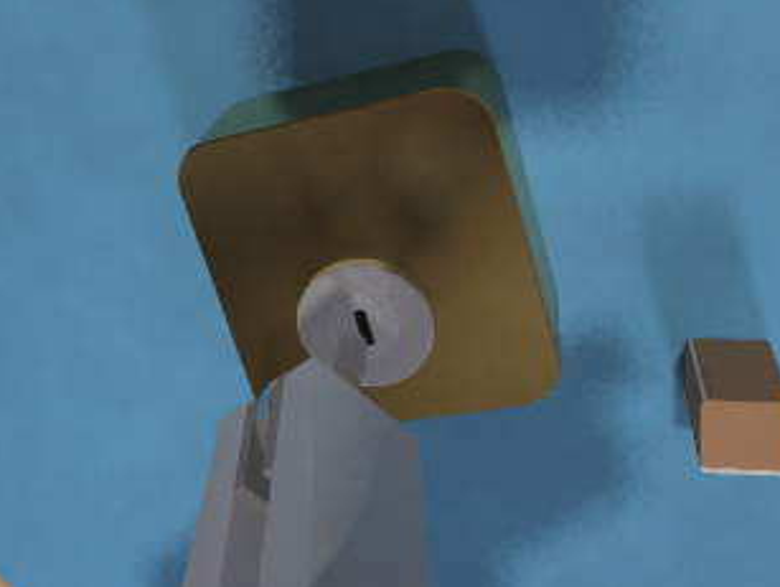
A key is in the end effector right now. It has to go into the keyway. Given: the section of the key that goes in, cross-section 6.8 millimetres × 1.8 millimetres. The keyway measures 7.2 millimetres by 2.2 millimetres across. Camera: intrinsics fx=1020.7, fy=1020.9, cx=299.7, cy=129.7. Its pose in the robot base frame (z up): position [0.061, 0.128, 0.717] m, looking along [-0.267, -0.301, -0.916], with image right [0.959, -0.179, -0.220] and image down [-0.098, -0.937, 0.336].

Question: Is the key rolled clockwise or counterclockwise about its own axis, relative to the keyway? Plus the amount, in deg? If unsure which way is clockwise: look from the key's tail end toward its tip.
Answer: 26° counterclockwise

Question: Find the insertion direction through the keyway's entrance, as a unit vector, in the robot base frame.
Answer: [0.00, 0.00, -1.00]

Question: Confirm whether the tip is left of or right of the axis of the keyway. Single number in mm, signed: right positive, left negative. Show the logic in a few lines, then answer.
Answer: Tip at [359, 339], keyway at [364, 327]
Gap along the axis ≈ 4.2 mm
Pushed straight in, it lands at [363, 327]
Its miss has a component of 0.6 px left
Scale that way ≈ 5.6 px/mm
Offset = 0.6 / 5.6 = 0.1 mm
Answer: -0.1

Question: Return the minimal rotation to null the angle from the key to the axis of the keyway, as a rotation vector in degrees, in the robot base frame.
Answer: [3, 0, 0]

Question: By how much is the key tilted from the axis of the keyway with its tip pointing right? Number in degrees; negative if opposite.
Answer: +1
